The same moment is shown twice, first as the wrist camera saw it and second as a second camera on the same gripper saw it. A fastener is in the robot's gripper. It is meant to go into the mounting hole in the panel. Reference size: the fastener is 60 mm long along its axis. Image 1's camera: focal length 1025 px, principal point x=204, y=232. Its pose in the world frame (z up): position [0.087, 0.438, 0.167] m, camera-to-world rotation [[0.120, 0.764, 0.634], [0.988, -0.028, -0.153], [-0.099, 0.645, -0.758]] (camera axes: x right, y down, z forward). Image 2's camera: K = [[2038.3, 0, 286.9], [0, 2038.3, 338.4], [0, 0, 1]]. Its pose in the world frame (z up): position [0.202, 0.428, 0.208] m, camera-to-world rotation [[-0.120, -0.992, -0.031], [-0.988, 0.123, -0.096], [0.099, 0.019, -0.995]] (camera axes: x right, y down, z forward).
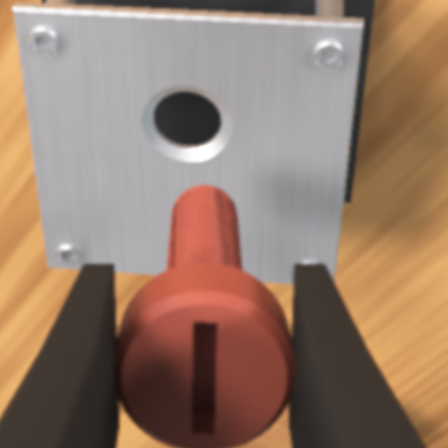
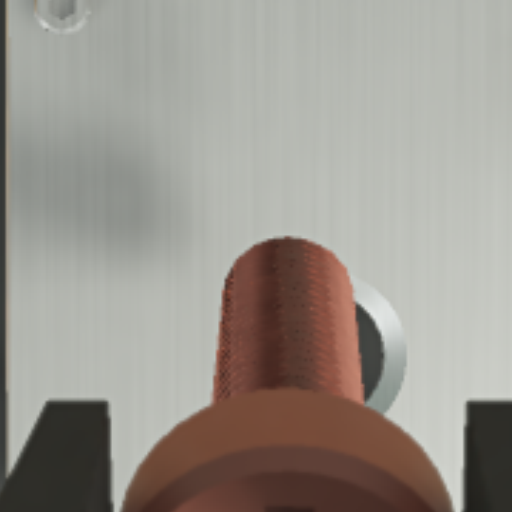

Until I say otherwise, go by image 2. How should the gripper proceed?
Swing the fastener's tail end 5.4° to the right and 19.6° toward the top of the picture, pivoting on its tip. Move the fastener 5.3 mm to the right and 5.9 mm toward the bottom of the picture. Then push it straight in.
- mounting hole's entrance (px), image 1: x=186, y=124
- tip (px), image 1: x=204, y=215
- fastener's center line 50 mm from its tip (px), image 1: x=204, y=342
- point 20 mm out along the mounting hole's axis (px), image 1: x=173, y=189
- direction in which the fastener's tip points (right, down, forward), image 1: [0.00, -0.35, 0.94]
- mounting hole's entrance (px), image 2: x=321, y=356
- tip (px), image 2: x=287, y=296
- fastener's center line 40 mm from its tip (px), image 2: x=287, y=485
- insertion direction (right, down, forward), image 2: [-0.10, -0.02, 0.99]
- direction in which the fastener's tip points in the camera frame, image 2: [0.00, -0.35, 0.94]
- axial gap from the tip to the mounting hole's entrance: 19.4 mm
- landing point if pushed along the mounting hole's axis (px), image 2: x=267, y=297
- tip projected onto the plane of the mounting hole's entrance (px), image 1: x=214, y=151
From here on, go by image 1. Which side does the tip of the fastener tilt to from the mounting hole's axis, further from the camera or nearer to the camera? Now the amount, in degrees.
further, 20.3°
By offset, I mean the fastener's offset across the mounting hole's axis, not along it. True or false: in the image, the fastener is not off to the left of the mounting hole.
True
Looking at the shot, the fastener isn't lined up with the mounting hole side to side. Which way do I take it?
Left
